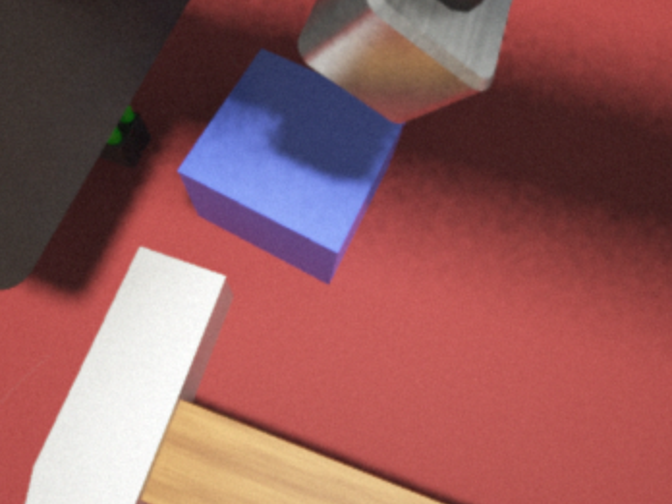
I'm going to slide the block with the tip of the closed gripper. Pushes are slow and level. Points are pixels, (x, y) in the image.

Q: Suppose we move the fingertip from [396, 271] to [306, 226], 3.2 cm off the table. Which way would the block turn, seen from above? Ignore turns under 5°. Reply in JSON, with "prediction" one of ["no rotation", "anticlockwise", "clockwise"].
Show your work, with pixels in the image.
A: In the image, it goes mostly left.
The center of mass is at [295, 168]. Projected to the push's height, it's at [295, 150].
The push's line passes below the center of mass.
Pushing left, below the center of mass, turns it clockwise.
Answer: {"prediction": "clockwise"}
